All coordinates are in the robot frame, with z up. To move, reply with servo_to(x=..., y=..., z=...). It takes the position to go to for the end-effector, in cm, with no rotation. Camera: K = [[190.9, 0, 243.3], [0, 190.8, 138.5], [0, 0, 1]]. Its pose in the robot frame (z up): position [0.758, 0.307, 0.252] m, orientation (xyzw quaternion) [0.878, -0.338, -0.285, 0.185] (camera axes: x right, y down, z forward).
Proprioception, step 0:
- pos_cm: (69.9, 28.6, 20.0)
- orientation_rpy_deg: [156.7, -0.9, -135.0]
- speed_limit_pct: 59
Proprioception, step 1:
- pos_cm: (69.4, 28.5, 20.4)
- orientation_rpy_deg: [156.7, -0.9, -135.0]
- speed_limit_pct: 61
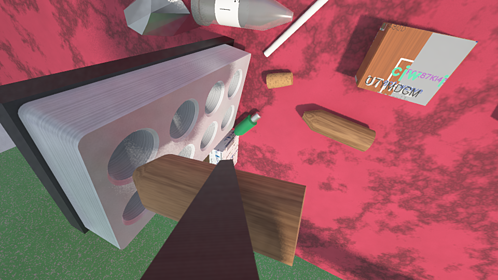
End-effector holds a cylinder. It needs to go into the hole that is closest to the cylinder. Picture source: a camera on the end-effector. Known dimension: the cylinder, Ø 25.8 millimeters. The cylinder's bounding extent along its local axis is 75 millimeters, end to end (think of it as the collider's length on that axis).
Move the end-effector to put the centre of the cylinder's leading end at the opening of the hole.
servo_to(x=68.9, y=29.4, z=19.6)
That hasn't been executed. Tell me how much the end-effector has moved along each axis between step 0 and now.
(-0.5, -0.1, 0.4)
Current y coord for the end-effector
28.5
